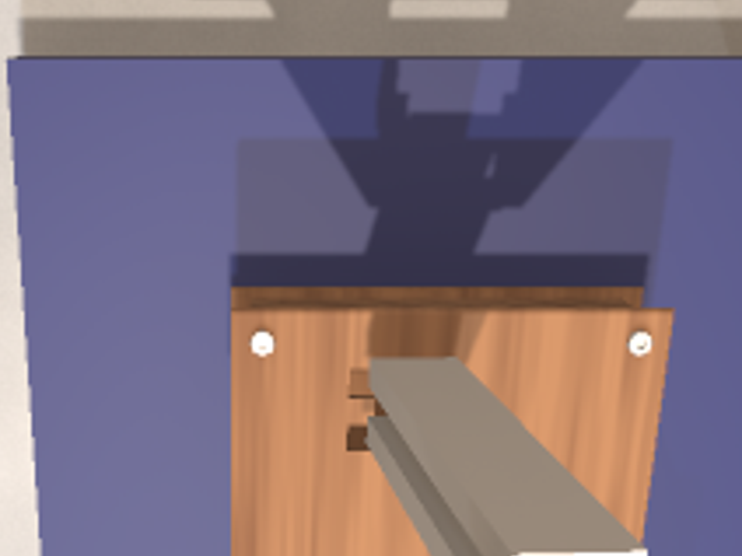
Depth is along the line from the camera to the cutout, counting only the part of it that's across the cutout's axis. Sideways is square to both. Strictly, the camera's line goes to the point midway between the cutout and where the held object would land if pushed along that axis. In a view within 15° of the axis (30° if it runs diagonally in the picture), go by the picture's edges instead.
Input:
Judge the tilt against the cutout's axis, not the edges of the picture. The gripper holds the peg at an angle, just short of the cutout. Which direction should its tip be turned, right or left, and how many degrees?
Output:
Right, 4 degrees
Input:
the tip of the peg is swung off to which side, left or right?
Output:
left
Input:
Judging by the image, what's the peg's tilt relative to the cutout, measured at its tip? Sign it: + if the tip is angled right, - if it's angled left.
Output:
-4°
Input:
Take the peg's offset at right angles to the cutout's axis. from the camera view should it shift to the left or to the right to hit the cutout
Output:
to the left
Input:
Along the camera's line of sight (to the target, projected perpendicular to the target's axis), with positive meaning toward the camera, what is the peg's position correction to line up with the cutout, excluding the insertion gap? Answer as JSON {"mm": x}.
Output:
{"mm": -3}
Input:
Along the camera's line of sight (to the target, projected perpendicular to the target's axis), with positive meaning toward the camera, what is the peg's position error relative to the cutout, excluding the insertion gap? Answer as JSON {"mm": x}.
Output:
{"mm": 3}
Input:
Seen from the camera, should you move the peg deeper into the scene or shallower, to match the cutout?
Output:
Deeper
